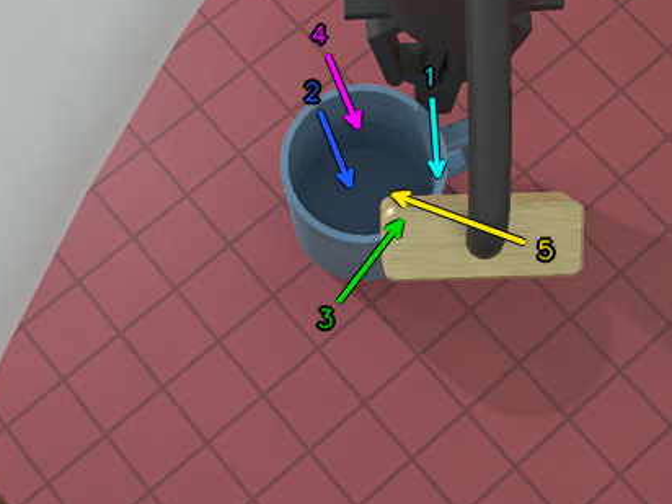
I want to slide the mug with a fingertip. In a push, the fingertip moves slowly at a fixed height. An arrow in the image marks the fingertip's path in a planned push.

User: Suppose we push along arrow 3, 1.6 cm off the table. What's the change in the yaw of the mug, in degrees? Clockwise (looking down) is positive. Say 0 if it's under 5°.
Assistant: -29
